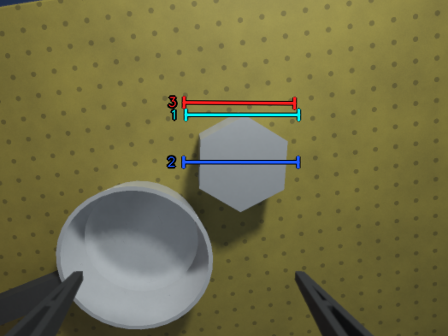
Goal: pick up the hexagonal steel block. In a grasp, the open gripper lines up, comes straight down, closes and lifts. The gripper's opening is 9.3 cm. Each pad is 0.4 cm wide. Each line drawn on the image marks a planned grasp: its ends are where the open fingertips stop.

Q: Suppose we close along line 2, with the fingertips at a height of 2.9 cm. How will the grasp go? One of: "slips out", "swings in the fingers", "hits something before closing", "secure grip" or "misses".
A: secure grip
